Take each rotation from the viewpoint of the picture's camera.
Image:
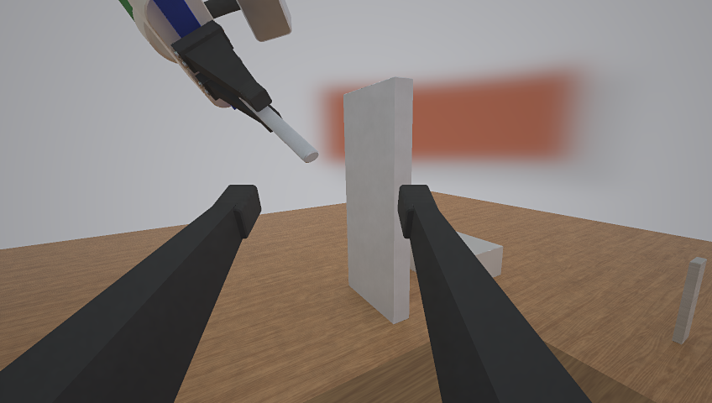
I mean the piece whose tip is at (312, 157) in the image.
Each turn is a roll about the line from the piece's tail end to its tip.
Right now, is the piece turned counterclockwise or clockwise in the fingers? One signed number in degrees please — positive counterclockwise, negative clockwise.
-17

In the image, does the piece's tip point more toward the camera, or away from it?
toward

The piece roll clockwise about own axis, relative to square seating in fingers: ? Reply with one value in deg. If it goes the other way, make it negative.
17
